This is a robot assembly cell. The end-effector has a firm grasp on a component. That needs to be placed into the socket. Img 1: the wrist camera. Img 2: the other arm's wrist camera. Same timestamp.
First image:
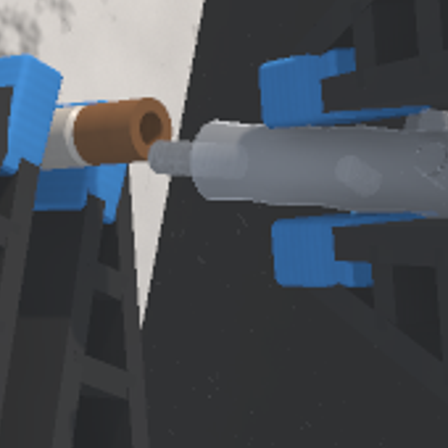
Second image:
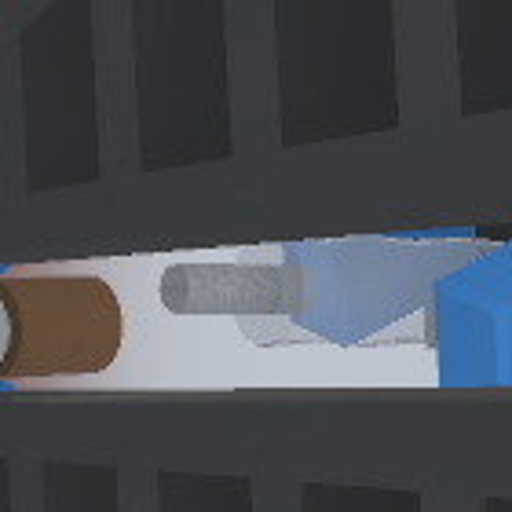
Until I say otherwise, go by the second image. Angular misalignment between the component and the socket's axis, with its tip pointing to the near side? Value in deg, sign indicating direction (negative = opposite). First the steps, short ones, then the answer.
Tip at (174, 288)
20 mm back along its center line: (392, 291)
If it were straight, that would be at (373, 280)
The difference has a component of 19.3 px to the near side
At about 9.98 px/mm, that's 19.3 / 9.98 = 1.9 mm
Its tail end leans asin(1.9 / 20) = 5° that way, so its tip points to the far side
=> -5
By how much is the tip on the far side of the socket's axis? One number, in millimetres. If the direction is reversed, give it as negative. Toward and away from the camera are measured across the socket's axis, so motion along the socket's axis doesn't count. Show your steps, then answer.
The second image: tip at (174, 288), socket at (89, 324)
The first image: tip at (158, 157), socket at (151, 129)
Let g be the gap along the axis, d the offset away from the second image's camera, and s the offset downward in the second image
s ≈ -2.4 mm
In the second image it looks 6.2 mm out along the axis: 0.78 g - 0.63 d - 0.01 s = 6.2
In the first image it looks 3.2 mm across the axis (down is positive): -0.91 d + 0.42 s = 3.2
Solving: g = 4.2 mm, d = -4.6 mm
=> -4.6
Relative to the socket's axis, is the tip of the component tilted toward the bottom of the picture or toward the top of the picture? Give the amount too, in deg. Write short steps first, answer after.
Tip at (174, 288)
20 mm back along its center line: (392, 291)
If it were straight, that would be at (373, 280)
The difference has a component of 11.7 px toward the bottom of the picture
At about 12.74 px/mm, that's 11.7 / 12.74 = 0.9 mm
Its tail end leans asin(0.9 / 20) = 3° that way, so its tip points toward the top of the picture
=> up, 3°
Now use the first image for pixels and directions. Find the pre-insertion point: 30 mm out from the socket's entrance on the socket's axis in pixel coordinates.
(371, 107)
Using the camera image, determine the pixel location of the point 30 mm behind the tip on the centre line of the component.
(390, 170)
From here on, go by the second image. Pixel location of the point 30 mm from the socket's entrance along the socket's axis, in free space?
(382, 310)
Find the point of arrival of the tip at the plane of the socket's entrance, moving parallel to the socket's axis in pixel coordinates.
(129, 290)
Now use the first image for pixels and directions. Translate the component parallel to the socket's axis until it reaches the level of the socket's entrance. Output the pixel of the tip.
(130, 159)
